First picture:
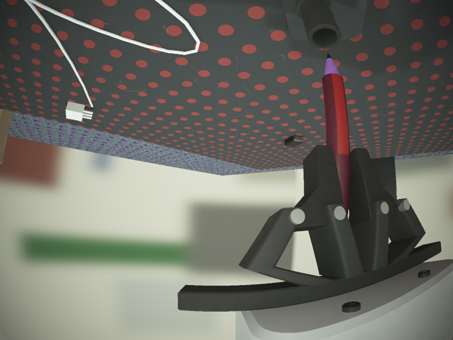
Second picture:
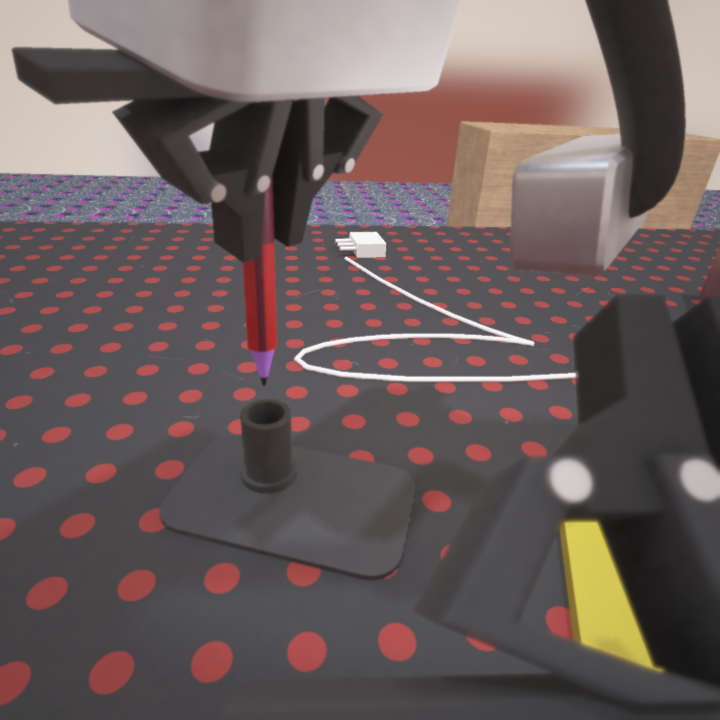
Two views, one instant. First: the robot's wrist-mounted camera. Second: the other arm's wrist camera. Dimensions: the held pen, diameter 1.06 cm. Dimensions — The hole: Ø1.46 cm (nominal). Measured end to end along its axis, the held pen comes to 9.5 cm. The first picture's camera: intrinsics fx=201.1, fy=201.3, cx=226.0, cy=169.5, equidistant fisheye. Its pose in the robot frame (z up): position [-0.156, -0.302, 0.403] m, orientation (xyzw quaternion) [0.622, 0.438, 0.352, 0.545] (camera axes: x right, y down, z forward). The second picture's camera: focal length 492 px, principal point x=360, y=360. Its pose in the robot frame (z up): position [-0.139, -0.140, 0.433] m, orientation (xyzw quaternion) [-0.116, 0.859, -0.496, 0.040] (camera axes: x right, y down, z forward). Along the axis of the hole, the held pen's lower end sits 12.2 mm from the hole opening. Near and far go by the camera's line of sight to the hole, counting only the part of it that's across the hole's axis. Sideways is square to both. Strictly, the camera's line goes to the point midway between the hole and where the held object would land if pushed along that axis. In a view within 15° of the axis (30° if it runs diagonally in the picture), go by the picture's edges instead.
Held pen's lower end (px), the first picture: x=328, y=54
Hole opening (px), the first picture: x=324, y=37
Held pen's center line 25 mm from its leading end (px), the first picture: x=334, y=94
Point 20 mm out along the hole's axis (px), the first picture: x=332, y=64
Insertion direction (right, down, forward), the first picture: [0.04, -0.99, 0.16]
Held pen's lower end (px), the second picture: x=264, y=385
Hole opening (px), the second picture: x=265, y=412
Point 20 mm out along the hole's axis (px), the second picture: x=263, y=368
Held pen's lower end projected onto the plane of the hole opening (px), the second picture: x=265, y=411
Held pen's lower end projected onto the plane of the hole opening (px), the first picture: x=323, y=38
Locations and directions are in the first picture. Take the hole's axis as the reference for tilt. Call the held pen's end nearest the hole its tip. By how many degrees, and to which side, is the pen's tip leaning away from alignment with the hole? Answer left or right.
3.9 degrees, right
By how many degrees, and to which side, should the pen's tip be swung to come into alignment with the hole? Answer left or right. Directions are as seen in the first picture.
3.9 degrees, left
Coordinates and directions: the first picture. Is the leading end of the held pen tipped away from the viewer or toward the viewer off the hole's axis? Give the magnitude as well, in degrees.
0.0 deg
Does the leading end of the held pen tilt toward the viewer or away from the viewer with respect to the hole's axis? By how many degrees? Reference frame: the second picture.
3.8 deg toward
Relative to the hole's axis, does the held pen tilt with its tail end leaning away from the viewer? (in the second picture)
Yes
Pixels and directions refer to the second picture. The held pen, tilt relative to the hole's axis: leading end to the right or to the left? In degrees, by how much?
0.8 deg left
